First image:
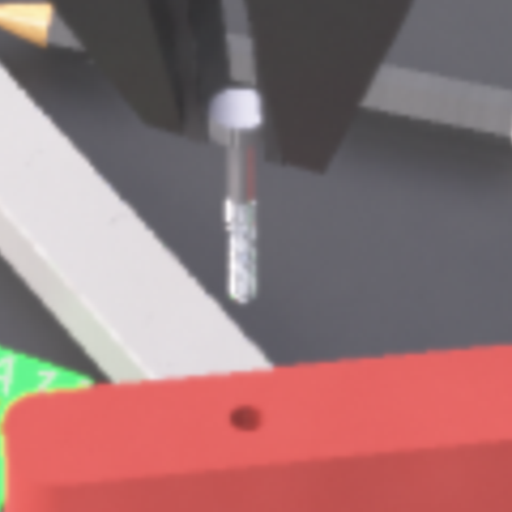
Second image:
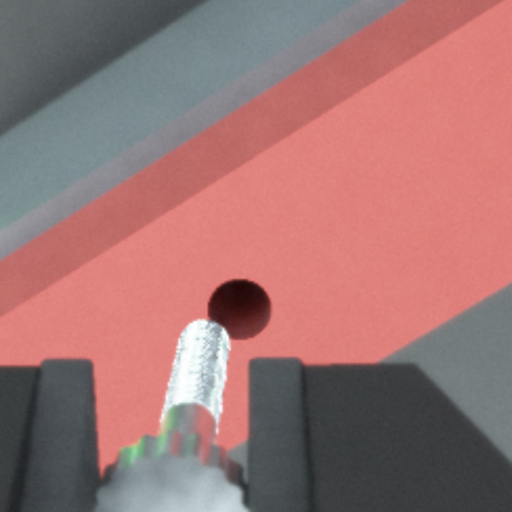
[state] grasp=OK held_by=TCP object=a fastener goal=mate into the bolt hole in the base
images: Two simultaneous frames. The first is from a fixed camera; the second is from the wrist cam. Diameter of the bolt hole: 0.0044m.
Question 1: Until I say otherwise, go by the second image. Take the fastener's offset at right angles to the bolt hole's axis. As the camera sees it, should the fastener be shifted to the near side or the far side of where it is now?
the far side
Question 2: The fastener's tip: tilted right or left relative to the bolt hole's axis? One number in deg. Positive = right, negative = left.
3
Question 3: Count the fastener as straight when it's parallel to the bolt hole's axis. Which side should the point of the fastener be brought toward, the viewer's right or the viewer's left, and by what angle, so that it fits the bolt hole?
The viewer's left, 3°
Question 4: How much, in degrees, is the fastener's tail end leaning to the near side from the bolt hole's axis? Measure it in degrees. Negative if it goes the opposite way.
0
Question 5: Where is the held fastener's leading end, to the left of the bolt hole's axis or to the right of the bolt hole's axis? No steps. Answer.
Left
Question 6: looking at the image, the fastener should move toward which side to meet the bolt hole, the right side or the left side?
the right side
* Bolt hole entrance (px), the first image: [247, 418]
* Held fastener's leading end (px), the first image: [243, 293]
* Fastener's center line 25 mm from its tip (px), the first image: [240, 117]
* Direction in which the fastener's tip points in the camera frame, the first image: [-0.02, 0.68, 0.73]
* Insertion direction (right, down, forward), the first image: [-0.07, 0.67, 0.74]
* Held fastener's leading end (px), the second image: [204, 342]
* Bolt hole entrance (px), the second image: [239, 309]
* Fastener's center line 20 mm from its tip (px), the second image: [180, 474]
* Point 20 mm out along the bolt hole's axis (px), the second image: [243, 411]
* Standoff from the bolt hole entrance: 16.1 mm
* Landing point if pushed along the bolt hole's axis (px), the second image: [206, 268]
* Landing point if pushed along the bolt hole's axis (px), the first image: [238, 398]
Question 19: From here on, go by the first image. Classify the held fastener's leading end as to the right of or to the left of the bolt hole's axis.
Left
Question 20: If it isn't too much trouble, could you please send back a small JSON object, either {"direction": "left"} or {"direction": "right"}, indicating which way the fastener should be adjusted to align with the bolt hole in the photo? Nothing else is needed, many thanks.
{"direction": "right"}
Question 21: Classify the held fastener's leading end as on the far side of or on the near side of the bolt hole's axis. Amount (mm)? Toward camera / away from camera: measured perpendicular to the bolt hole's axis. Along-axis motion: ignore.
Far side, 3.5 mm
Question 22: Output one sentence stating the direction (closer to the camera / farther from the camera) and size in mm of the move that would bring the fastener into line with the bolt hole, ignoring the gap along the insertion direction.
Move it 3.5 mm closer to the camera.
